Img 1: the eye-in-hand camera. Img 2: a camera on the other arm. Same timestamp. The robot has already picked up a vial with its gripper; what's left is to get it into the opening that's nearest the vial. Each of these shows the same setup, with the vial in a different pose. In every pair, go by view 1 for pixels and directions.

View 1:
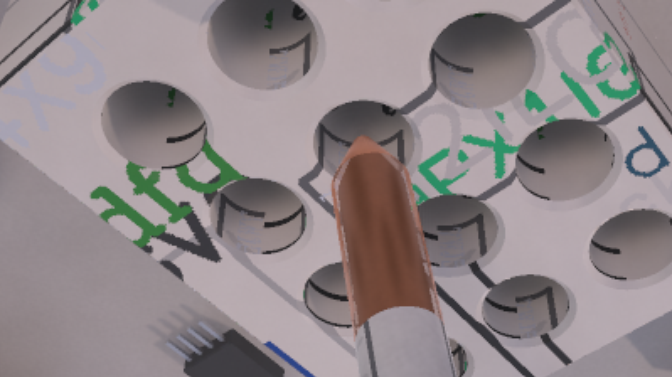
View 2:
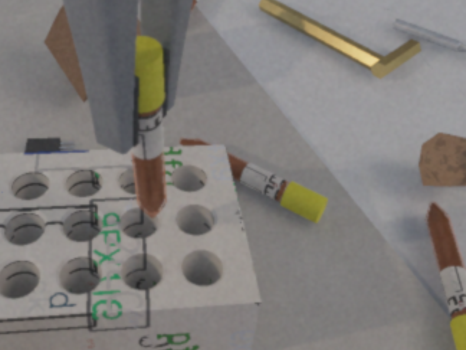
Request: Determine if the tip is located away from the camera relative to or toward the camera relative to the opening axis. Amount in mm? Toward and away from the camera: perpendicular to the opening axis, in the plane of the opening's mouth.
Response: Toward, 5 mm
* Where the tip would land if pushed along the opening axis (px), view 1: (362, 112)
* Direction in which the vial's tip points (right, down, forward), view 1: [-0.15, -0.75, 0.65]

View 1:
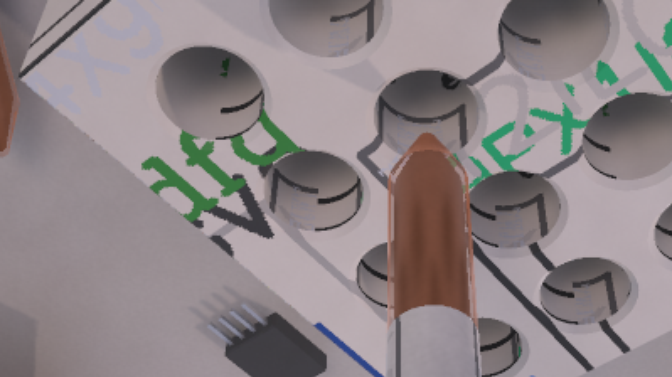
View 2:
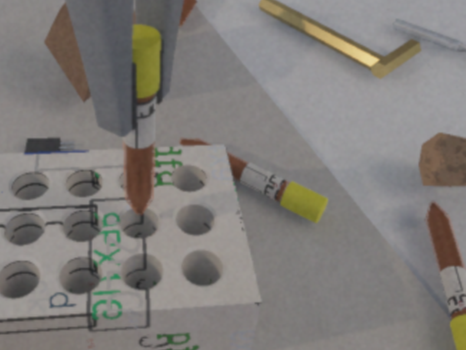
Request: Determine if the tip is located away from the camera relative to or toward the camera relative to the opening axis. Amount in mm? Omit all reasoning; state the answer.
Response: 0 mm
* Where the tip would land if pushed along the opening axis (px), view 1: (426, 121)
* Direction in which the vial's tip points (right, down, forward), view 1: [-0.02, -0.76, 0.65]
